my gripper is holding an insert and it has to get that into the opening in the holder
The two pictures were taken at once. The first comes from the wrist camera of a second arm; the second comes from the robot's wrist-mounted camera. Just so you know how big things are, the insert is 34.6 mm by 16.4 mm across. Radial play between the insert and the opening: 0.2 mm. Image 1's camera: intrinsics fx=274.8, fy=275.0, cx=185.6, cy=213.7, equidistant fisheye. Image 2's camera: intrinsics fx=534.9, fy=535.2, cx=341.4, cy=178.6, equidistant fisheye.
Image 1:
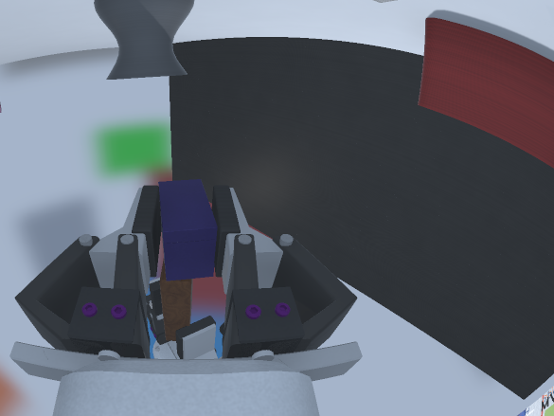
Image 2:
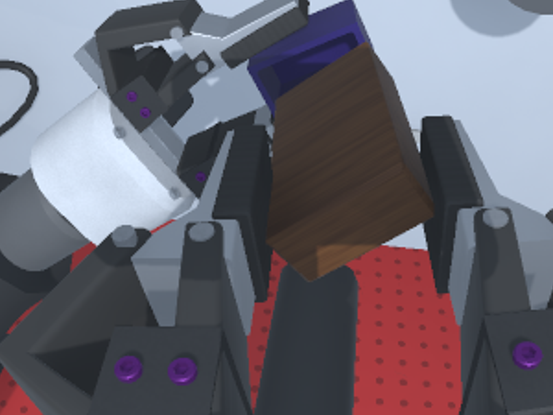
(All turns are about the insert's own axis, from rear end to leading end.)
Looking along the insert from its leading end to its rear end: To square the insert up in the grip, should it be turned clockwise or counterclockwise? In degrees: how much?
Counterclockwise, 31°
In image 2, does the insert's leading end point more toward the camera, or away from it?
Away
